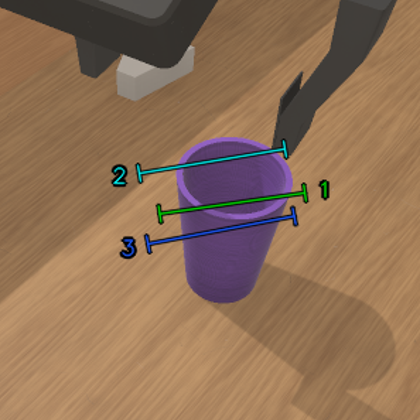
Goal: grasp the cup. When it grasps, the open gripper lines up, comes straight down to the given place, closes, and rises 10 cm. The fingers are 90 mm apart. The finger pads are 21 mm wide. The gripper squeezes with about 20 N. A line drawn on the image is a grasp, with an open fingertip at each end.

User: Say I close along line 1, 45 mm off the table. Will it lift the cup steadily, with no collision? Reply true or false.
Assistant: true
